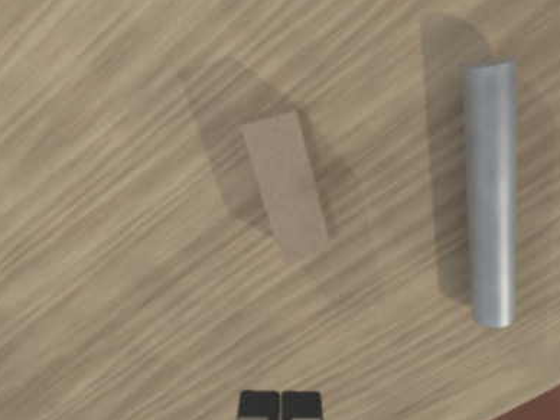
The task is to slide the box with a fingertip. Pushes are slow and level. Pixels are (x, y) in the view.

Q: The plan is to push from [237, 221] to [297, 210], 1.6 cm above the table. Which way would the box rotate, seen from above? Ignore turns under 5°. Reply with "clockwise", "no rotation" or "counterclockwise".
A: counterclockwise
